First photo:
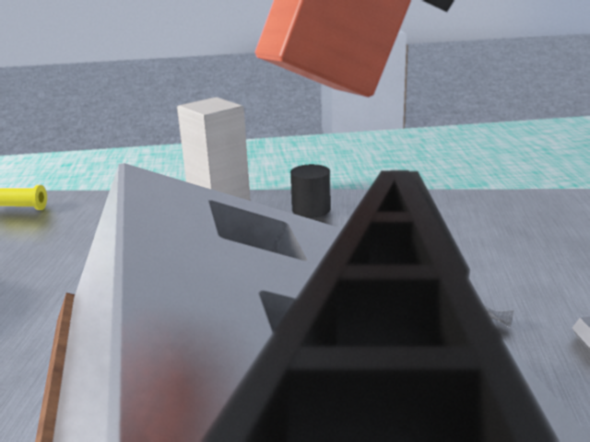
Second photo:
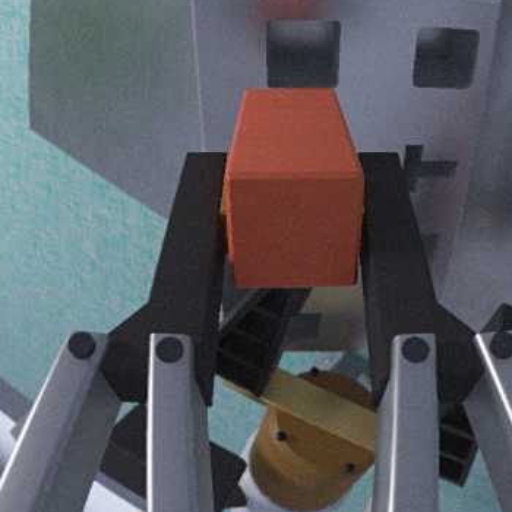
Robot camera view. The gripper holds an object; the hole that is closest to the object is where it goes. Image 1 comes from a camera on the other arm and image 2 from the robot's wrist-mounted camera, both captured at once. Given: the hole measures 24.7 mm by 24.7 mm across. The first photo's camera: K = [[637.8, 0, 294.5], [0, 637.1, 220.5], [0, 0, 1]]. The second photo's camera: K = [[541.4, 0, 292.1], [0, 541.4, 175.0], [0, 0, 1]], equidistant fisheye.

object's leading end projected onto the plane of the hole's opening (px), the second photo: [290, 70]
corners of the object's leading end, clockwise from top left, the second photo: [247, 91], [331, 91], [330, 168], [250, 168]
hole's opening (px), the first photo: [256, 229]
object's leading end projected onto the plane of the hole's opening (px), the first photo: [245, 234]
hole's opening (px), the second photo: [303, 55]
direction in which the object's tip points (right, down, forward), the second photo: [-0.02, -0.41, 0.91]
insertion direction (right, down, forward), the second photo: [0.00, -0.55, 0.84]
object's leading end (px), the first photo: [310, 76]
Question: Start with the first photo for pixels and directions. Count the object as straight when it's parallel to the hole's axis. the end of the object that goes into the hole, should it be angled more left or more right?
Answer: left
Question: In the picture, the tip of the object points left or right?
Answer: right
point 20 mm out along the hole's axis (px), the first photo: [284, 162]
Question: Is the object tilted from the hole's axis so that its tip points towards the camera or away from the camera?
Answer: towards
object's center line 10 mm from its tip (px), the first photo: [326, 36]
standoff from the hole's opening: 43 mm
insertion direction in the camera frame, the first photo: [-0.38, 0.87, 0.31]
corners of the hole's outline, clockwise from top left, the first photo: [207, 198], [287, 222], [308, 262], [218, 237]
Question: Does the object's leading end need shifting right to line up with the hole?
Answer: yes
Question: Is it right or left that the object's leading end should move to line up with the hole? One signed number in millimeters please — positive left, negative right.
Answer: -2
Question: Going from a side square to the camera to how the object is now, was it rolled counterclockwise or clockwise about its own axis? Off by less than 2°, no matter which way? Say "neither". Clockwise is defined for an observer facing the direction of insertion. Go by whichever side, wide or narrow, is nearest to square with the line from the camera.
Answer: counterclockwise
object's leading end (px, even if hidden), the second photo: [290, 130]
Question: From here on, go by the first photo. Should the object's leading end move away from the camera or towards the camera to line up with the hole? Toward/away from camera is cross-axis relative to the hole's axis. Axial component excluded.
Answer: away
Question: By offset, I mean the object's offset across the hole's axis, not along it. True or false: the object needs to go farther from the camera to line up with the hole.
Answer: True
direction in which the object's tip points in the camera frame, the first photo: [-0.36, 0.92, 0.16]
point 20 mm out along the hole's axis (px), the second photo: [304, 77]
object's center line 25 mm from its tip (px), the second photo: [291, 167]
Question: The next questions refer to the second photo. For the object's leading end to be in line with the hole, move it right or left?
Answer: right
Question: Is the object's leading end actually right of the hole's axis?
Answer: no
